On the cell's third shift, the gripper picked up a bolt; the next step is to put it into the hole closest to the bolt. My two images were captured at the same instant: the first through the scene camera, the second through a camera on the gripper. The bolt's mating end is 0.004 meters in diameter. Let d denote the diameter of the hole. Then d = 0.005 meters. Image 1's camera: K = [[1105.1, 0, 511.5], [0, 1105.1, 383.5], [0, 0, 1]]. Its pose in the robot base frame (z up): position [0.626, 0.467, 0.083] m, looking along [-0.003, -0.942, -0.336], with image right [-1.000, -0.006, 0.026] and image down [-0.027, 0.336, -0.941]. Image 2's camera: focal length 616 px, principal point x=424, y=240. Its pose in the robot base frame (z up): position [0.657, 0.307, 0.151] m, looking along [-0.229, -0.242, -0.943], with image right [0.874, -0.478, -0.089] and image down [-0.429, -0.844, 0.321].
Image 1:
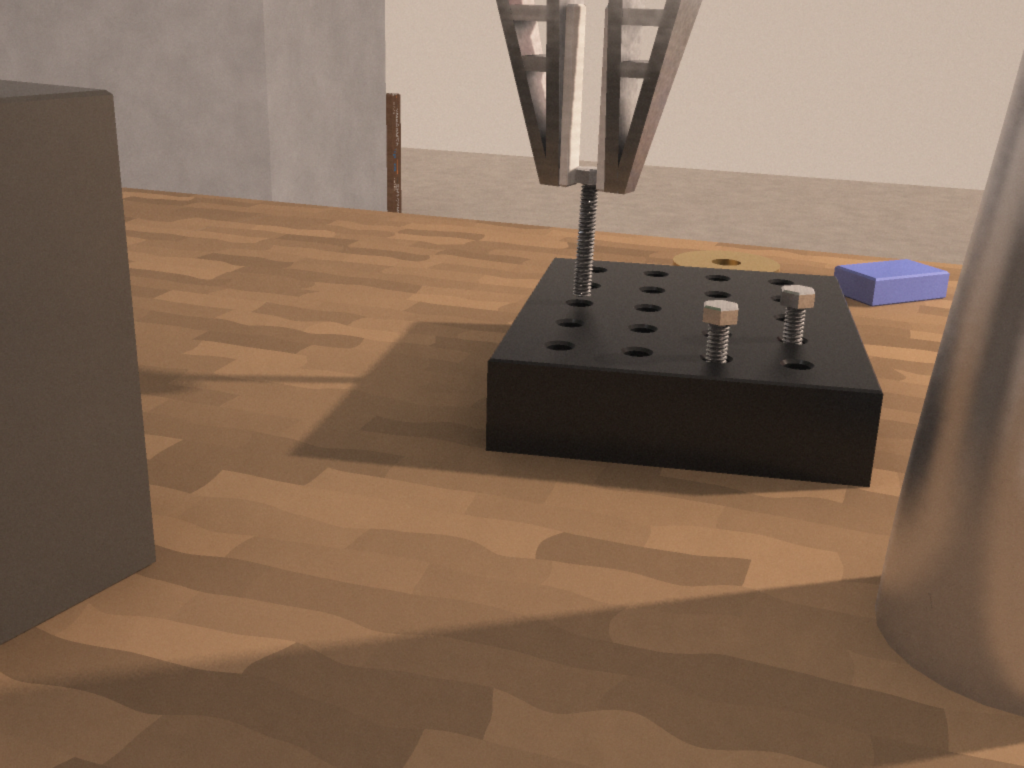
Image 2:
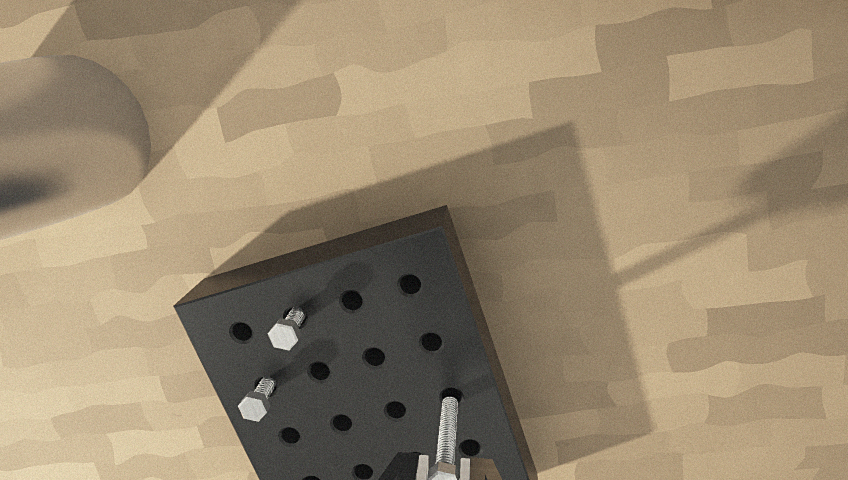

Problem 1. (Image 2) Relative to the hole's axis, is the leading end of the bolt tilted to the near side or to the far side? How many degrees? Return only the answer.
3.4° to the near side

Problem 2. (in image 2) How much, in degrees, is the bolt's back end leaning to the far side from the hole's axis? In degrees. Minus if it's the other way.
3.4
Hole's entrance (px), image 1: x=579, y=303
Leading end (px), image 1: x=581, y=295
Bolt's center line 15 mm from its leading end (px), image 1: x=586, y=226
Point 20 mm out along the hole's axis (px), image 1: x=583, y=212
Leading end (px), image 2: x=450, y=402
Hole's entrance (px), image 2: x=451, y=397
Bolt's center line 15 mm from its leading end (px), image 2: x=446, y=444
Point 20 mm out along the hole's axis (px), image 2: x=447, y=449
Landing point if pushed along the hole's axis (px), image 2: x=450, y=398
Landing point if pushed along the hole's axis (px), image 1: x=581, y=302
